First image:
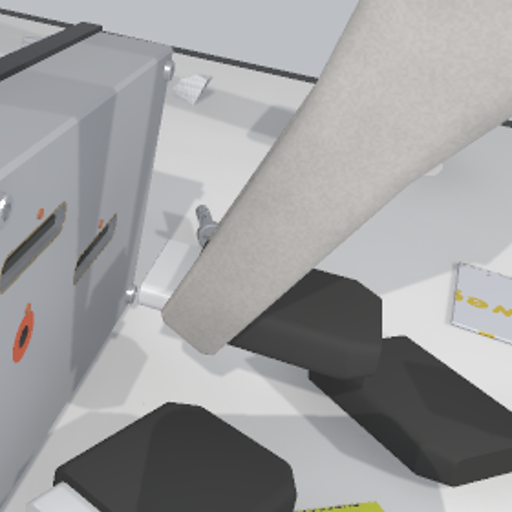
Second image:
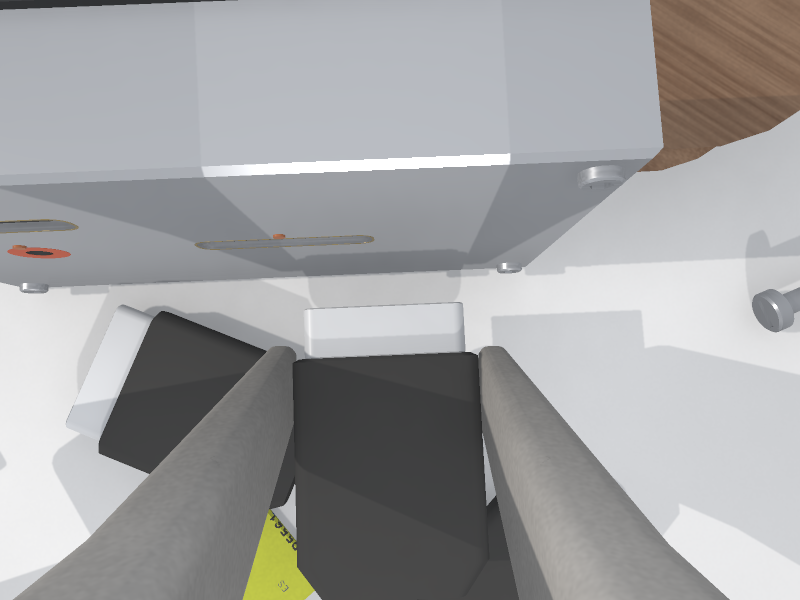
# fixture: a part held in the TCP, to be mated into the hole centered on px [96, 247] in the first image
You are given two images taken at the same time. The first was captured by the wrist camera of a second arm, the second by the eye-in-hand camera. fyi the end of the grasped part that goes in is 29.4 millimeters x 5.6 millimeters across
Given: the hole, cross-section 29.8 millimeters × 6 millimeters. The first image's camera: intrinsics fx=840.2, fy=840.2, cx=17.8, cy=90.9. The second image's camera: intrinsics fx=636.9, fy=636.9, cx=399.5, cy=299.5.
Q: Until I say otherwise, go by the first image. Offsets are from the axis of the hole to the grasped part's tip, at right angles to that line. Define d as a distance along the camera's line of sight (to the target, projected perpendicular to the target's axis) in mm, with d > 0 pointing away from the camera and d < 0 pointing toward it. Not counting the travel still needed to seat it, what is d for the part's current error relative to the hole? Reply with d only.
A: 18.8

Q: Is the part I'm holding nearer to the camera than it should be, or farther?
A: It's farther than it should be.

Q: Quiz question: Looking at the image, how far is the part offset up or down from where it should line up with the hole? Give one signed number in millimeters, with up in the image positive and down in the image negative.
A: -1.2 mm

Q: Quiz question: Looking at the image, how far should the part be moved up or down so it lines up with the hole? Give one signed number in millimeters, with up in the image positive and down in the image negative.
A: +1.2 mm

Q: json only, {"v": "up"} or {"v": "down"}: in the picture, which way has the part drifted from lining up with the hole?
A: {"v": "down"}
